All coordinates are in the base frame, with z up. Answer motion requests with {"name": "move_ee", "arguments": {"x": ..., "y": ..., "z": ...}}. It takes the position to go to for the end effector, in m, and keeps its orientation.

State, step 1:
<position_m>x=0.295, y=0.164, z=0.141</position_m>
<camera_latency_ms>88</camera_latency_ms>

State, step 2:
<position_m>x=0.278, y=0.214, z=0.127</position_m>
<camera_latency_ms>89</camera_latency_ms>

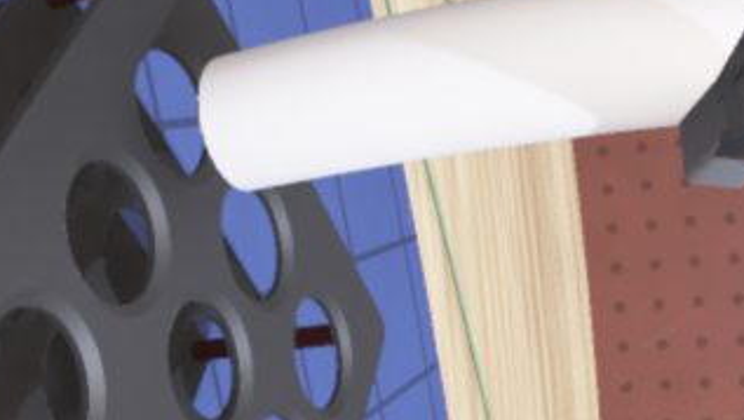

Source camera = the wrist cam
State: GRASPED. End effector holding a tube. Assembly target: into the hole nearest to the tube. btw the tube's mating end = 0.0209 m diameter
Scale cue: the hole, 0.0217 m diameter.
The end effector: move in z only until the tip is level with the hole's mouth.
{"name": "move_ee", "arguments": {"x": 0.278, "y": 0.214, "z": 0.115}}

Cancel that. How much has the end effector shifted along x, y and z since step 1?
x=-0.017, y=0.050, z=-0.014
